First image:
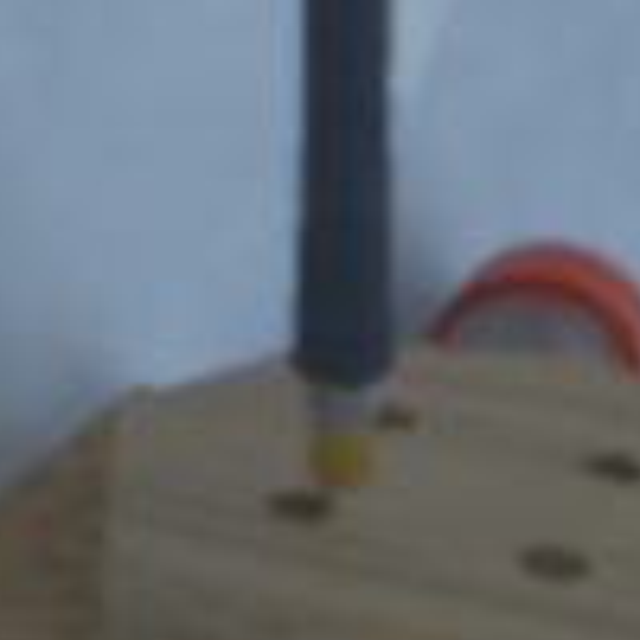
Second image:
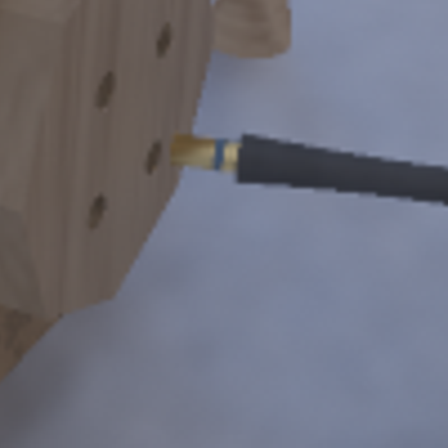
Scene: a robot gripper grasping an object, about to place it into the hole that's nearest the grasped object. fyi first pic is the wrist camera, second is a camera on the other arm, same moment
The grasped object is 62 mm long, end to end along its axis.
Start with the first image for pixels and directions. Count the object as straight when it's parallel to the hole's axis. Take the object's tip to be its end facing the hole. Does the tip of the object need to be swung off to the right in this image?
No.
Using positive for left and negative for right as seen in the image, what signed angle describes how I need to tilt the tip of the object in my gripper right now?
4.3°
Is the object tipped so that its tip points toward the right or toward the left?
Its tip points toward the right.
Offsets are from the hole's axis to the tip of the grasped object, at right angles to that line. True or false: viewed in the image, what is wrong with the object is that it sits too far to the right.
True
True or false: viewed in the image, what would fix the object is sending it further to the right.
False
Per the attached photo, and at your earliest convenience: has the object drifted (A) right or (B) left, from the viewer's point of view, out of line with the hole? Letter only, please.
A
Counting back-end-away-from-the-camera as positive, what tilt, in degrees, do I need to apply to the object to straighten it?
14.9 degrees
